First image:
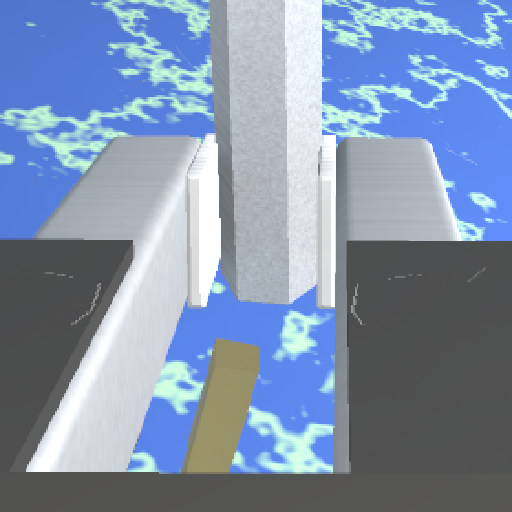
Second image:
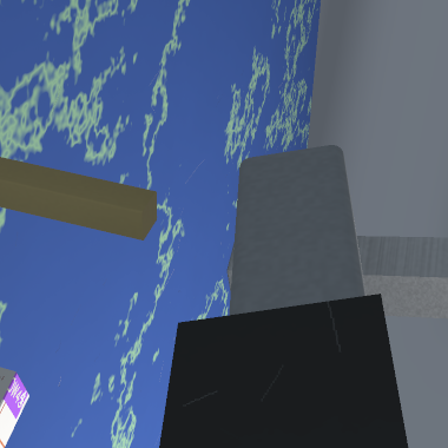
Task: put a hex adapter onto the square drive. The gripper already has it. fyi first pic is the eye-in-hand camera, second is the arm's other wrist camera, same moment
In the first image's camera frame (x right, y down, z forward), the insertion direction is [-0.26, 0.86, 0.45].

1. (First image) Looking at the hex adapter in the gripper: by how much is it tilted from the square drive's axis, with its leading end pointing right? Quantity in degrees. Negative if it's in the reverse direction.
+14

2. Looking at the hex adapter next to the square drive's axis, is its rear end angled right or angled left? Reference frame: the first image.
Left

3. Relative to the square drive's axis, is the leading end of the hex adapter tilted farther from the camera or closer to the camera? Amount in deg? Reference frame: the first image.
Farther, 2°

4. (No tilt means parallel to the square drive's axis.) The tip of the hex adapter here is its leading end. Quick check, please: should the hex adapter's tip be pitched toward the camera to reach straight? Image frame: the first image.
Yes

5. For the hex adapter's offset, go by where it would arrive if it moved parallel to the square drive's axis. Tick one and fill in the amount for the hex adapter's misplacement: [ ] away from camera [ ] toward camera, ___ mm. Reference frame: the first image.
Toward camera, 7.4 mm

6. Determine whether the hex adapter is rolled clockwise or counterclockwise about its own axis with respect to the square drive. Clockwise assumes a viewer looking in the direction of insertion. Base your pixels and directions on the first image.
Counterclockwise

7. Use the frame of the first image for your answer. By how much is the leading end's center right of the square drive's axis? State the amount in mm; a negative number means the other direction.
+1.6

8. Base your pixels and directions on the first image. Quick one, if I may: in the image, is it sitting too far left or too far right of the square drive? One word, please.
right
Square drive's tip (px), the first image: (237, 355)
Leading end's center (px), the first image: (271, 278)
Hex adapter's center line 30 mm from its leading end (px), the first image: (266, 68)
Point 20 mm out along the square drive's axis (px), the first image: (270, 238)
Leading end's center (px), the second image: (241, 271)
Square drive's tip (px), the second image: (149, 215)
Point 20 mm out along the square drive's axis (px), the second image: (262, 241)
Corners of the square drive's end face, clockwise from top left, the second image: (156, 190), (157, 219), (142, 241), (141, 212)
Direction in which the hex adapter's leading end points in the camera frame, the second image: [-0.94, 0.03, 0.33]
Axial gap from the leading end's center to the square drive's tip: 18.8 mm
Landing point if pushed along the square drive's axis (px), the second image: (131, 245)
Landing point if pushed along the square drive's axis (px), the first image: (239, 390)

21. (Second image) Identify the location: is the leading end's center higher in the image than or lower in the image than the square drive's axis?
Lower

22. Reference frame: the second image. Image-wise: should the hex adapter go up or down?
Up
